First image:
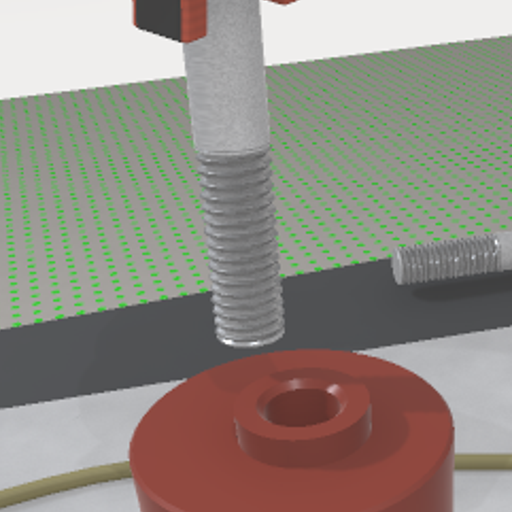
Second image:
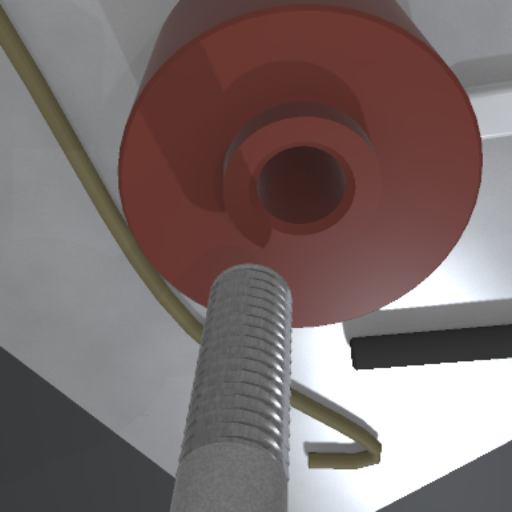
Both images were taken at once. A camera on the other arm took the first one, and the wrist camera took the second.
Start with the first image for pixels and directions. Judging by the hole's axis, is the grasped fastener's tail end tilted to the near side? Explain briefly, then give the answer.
Tip at (250, 334)
50 mm back along its center line: (233, 155)
If it were straight, that would be at (227, 159)
The difference has a component of 4.0 px to the far side
At about 1.18 px/mm, that's 4.0 / 1.18 = 3.4 mm
Its tail end leans asin(3.4 / 50) = 4° that way, so its tip points to the near side
=> No
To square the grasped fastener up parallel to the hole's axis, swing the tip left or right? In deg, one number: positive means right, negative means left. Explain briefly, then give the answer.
Tip at (250, 334)
50 mm back along its center line: (233, 155)
If it were straight, that would be at (227, 159)
The difference has a component of 6.4 px right
At about 3.94 px/mm, that's 6.4 / 3.94 = 1.6 mm
Its tail end leans asin(1.6 / 50) = 2° that way, so its tip points left
=> 2
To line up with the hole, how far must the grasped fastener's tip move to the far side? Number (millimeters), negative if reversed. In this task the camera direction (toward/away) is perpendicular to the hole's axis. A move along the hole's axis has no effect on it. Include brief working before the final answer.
The first image: tip at (250, 334), hole at (301, 401)
The second image: tip at (250, 295), hole at (302, 190)
Let g be the gap along the axis, d the offset away from the first image's camera, and s the offset to the right in the first image
s ≈ -11.7 mm
In the first image it looks 20.5 mm out along the axis: 0.85 g + 0.52 d + 0.01 s = 20.5
In the second image it looks -15.8 mm across the axis (right is positive): -0.91 d - 0.43 s = -15.8
Solving: g = 10.3 mm, d = 22.9 mm
=> -22.9
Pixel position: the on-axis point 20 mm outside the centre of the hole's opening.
(294, 336)
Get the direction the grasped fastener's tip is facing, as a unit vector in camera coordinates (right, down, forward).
[0.02, 0.86, 0.51]
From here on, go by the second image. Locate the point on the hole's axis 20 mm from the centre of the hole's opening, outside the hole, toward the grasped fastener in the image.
(309, 235)
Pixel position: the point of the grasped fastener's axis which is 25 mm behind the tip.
(243, 369)
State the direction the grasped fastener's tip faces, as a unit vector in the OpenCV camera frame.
[0.10, -0.49, 0.87]
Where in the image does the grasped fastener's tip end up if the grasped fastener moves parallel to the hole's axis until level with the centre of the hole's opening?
(250, 270)
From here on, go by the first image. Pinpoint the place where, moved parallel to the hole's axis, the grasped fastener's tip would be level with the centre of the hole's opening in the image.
(255, 365)
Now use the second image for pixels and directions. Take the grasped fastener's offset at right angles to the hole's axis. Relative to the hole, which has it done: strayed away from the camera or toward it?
away
